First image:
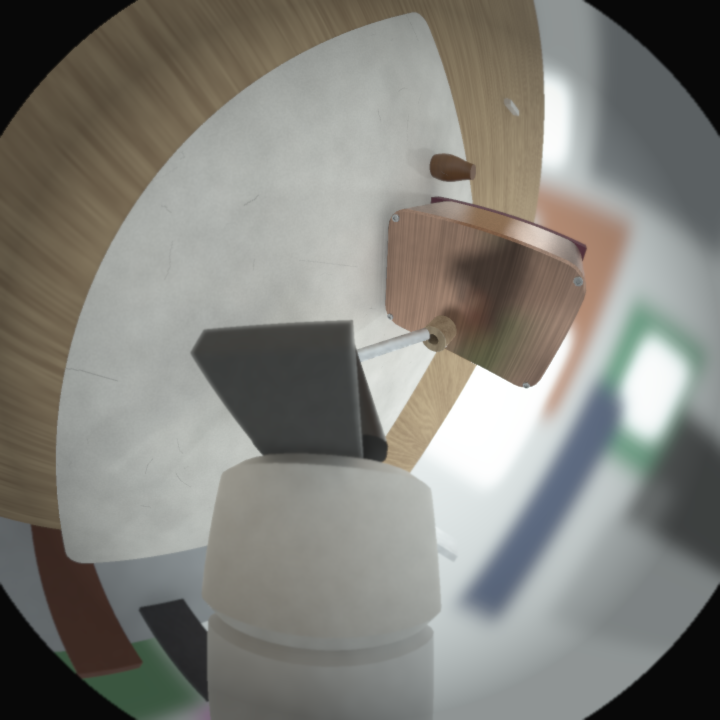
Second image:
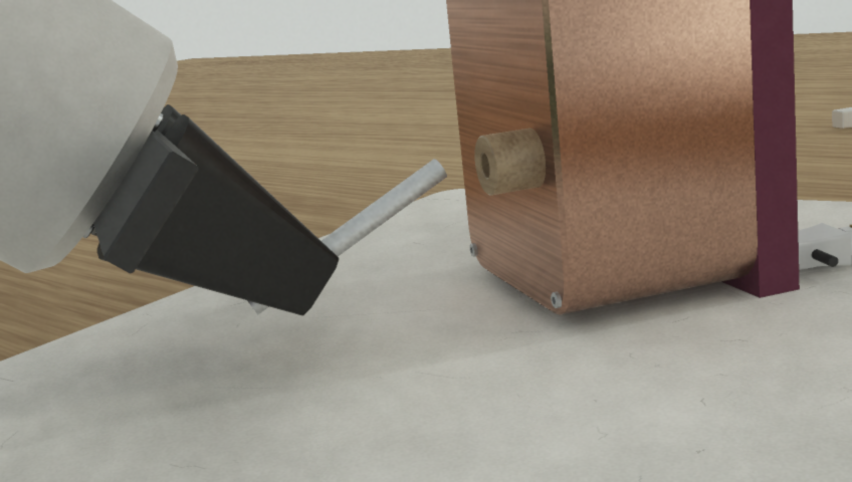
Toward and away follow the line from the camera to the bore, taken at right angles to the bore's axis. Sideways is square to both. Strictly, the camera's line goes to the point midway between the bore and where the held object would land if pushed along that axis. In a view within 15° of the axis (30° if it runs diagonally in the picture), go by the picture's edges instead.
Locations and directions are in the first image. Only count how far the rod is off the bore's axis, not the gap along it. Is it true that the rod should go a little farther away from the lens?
Yes

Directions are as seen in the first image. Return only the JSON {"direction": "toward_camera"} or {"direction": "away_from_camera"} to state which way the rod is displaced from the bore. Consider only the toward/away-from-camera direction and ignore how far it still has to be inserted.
{"direction": "toward_camera"}

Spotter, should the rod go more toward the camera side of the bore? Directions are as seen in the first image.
No

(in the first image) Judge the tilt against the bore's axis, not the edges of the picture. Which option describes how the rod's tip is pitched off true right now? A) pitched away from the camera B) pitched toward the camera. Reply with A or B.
B

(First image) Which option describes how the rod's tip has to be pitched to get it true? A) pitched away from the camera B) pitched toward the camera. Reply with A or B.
A

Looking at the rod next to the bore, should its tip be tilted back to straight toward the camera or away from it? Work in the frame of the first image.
Its tip should be tilted back away from the camera.

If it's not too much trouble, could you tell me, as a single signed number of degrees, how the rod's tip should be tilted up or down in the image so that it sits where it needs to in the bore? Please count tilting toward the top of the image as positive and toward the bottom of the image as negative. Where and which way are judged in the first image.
+22°

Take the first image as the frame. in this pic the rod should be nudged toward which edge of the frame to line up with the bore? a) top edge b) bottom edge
b
